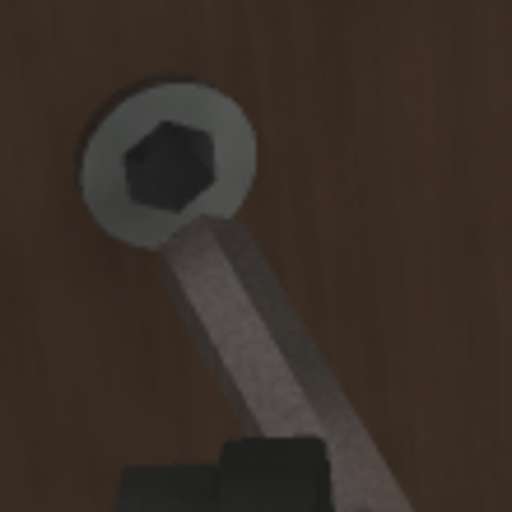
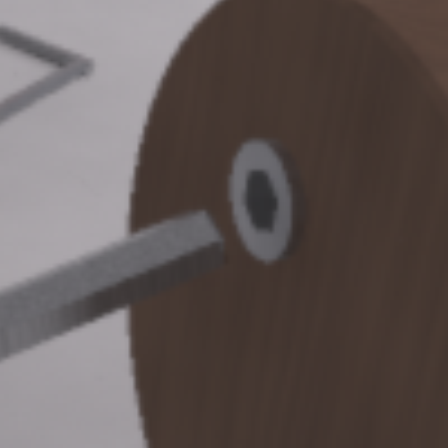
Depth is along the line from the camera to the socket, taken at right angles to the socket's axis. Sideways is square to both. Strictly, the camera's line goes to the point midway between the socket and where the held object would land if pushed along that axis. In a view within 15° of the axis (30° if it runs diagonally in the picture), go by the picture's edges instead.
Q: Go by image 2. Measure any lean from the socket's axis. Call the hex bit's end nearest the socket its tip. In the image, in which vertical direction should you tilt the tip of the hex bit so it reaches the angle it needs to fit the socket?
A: Down

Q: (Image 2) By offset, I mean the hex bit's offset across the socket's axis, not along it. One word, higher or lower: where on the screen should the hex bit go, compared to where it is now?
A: higher

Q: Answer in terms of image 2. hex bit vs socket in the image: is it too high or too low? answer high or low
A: low

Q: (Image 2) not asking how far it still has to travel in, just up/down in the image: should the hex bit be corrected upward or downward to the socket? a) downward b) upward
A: b

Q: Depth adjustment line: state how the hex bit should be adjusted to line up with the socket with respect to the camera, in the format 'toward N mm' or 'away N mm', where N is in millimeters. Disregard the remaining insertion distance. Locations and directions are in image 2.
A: toward 2.8 mm

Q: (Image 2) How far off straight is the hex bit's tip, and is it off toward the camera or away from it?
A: 8°, toward the camera

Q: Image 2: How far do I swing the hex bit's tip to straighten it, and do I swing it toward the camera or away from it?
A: 8°, away from the camera

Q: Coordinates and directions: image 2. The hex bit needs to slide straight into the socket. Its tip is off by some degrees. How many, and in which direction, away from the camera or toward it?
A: 8 degrees, toward the camera.
